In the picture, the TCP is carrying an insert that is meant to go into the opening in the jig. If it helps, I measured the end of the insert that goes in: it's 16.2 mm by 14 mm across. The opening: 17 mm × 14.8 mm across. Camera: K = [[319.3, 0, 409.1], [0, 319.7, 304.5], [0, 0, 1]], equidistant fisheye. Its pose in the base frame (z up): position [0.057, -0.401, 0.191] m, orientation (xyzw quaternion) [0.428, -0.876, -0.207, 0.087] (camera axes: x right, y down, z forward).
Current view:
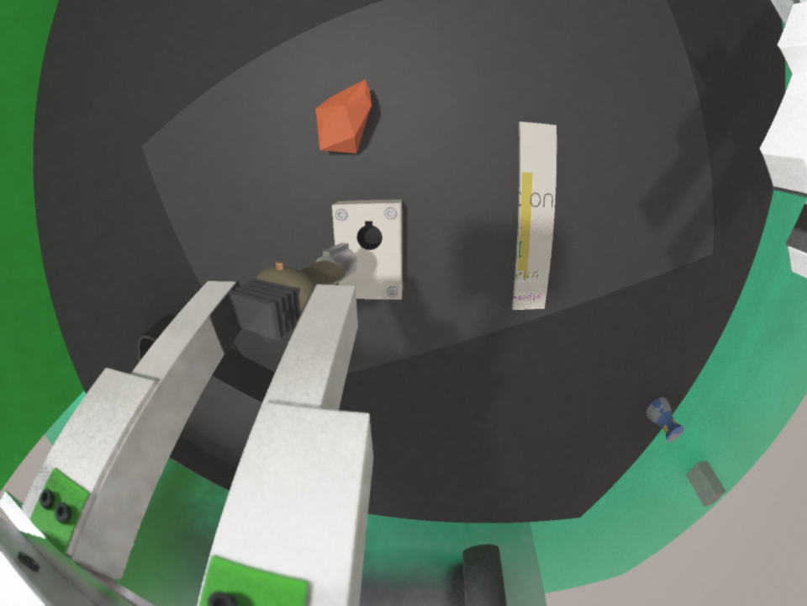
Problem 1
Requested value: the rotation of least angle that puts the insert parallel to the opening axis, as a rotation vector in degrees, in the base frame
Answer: [15, -12, 0]
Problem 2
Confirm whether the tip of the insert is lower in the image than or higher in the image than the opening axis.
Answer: Lower
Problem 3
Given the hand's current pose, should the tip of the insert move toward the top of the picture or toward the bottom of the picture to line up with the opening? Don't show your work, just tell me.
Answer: Up
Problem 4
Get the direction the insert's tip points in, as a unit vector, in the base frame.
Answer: [-0.21, -0.25, -0.94]
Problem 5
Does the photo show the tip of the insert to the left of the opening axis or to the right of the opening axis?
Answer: Left
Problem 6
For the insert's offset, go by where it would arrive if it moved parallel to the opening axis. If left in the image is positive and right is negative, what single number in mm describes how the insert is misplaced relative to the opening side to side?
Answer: +7.7 mm
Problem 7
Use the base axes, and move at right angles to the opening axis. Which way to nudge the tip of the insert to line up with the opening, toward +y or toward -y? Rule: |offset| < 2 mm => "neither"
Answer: -y
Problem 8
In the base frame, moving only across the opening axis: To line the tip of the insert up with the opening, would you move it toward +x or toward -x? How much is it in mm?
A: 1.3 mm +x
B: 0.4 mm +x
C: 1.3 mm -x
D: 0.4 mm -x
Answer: C
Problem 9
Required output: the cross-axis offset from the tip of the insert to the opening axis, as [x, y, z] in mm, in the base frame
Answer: [-1.3, -8.8, 0.0]
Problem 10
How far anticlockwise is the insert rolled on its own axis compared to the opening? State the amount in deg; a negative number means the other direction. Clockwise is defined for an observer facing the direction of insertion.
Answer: -3
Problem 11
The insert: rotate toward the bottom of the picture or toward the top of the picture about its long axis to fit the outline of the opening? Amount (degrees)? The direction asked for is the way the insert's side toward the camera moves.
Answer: 3 deg up
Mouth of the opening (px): [369, 237]
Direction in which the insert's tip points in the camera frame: [0.35, -0.40, 0.85]
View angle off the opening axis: 16 deg
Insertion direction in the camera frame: [0.03, -0.44, 0.90]
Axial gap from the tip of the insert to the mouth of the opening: 28.5 mm
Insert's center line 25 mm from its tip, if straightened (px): [333, 279]
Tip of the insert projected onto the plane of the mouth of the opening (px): [356, 245]
